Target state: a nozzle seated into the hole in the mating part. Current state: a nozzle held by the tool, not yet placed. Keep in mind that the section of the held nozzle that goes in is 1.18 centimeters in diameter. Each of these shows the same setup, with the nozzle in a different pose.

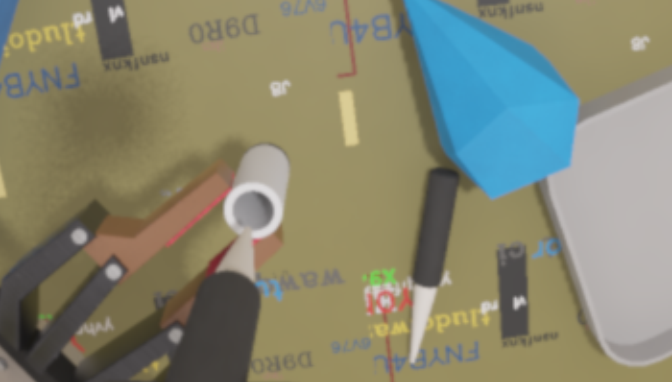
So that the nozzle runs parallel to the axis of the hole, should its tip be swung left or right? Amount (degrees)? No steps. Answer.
0°
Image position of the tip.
[247, 230]

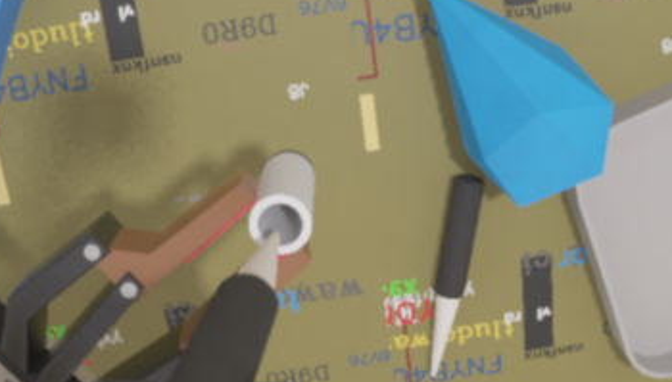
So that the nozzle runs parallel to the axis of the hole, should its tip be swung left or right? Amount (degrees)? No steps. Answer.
5° left
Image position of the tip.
[275, 235]

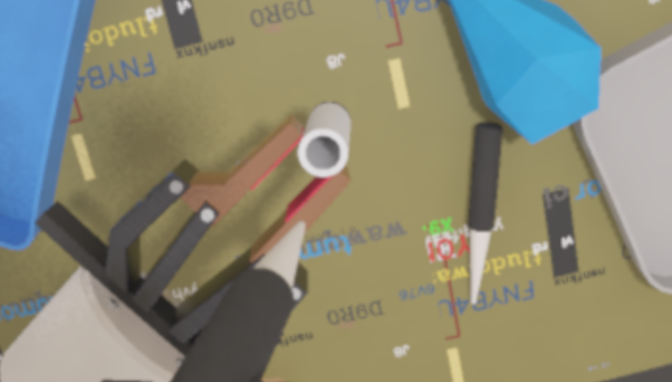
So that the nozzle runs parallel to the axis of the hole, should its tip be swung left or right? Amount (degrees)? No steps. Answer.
6° left
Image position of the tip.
[301, 225]

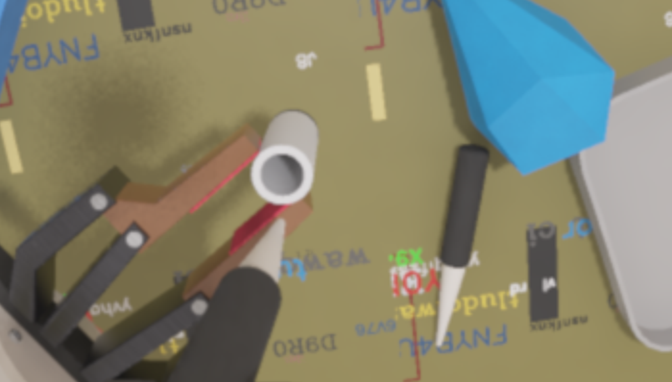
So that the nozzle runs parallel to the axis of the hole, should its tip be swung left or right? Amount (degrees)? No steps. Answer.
4° left
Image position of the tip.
[280, 222]

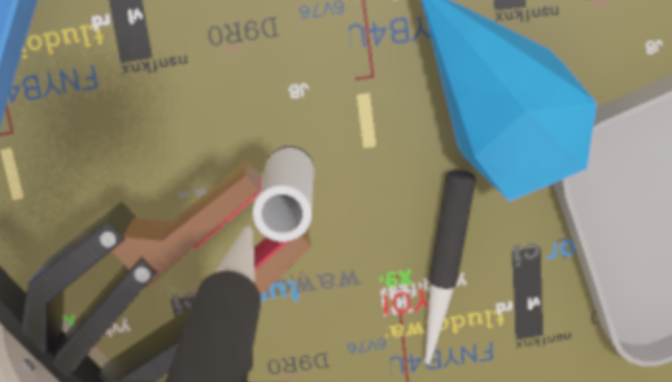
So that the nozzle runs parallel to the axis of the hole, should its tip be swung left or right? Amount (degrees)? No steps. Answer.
0°
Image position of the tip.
[247, 230]

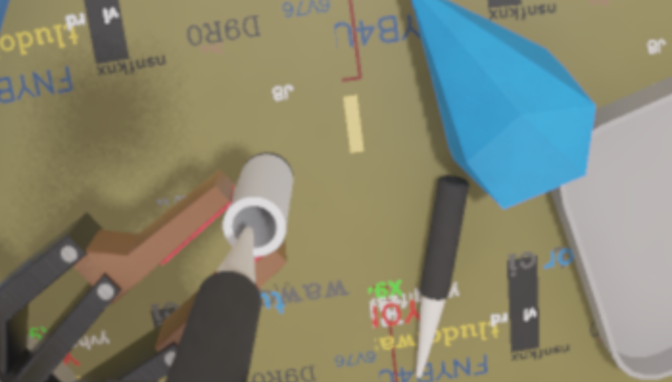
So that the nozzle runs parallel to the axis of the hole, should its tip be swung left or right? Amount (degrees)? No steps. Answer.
0°
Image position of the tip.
[248, 231]

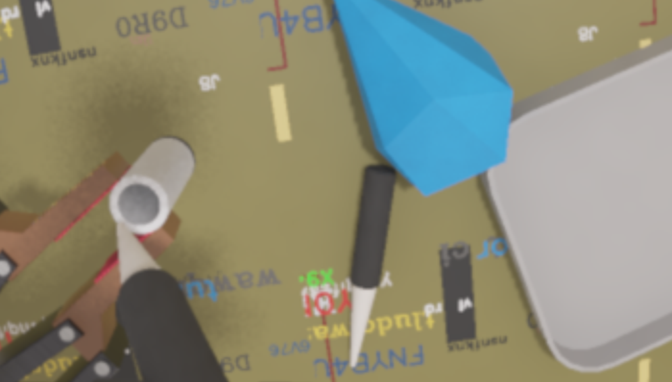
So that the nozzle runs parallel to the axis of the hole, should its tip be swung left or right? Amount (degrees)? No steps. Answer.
21° right
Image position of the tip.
[121, 226]

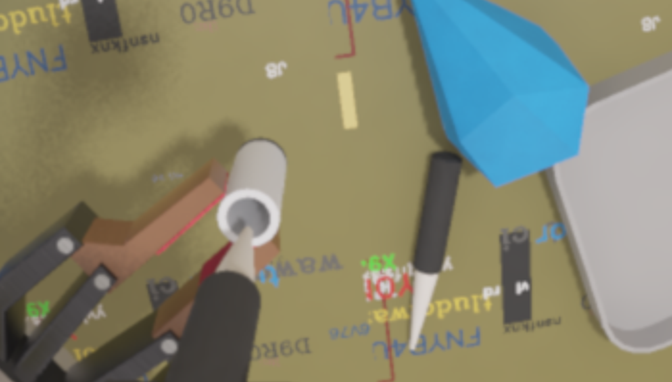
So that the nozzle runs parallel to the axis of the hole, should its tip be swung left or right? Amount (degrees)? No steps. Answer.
1° left
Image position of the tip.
[247, 230]
